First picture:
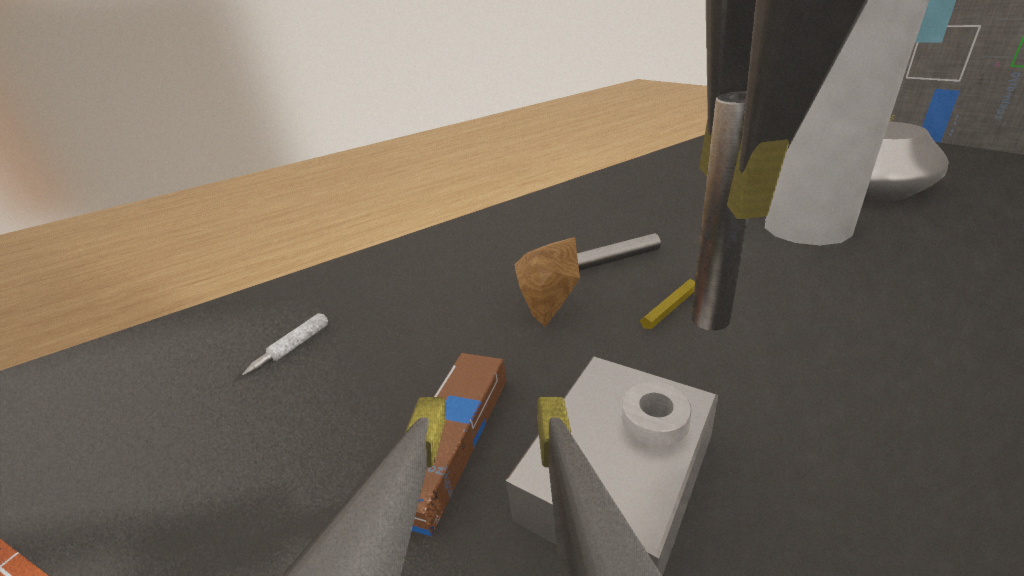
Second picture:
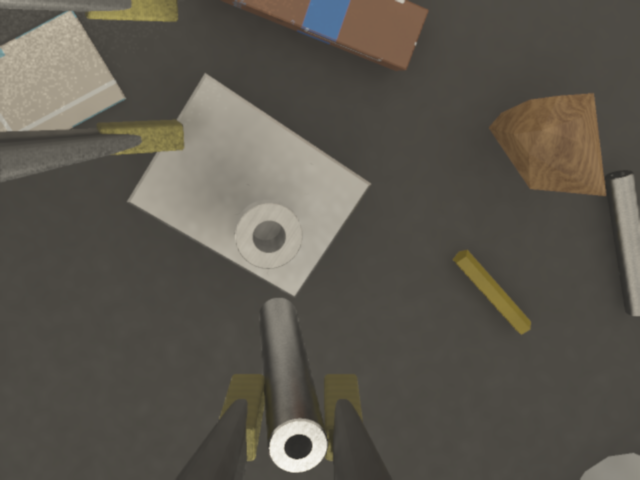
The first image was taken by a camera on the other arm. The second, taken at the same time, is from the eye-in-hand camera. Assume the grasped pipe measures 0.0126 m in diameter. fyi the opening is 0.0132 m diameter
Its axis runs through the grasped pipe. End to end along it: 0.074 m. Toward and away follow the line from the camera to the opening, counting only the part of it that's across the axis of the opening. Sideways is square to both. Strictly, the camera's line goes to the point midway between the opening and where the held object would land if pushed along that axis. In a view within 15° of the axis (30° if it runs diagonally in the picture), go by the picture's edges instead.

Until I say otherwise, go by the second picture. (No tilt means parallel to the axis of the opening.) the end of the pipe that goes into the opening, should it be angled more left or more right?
left
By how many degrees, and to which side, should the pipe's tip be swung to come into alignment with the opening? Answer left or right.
2 degrees, left
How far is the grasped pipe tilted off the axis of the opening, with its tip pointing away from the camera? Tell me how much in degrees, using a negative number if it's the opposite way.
+2
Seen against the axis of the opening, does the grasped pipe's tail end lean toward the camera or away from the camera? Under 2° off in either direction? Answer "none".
none
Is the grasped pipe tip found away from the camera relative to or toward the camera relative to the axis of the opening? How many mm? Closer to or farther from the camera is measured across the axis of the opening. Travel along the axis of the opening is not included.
Away, 16 mm
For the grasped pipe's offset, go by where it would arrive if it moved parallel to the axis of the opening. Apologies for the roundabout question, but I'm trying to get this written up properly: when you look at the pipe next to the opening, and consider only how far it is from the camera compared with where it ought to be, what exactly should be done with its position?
Move it closer to the camera
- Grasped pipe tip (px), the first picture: (710, 318)
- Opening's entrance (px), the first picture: (656, 404)
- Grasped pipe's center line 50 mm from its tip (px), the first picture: (729, 183)
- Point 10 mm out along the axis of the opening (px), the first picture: (657, 386)
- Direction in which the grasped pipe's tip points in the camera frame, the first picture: [0.12, 0.82, 0.56]
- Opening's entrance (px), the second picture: (269, 236)
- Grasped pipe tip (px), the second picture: (278, 315)
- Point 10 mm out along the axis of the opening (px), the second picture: (271, 243)
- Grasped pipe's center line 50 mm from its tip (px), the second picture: (289, 390)
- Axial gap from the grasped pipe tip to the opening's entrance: 41 mm
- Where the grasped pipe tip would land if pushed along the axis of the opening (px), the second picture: (268, 276)
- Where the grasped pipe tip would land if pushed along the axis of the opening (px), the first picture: (698, 402)
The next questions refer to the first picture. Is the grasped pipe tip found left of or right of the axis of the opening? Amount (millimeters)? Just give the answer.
Right, 15 mm
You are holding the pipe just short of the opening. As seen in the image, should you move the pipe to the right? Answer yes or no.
No
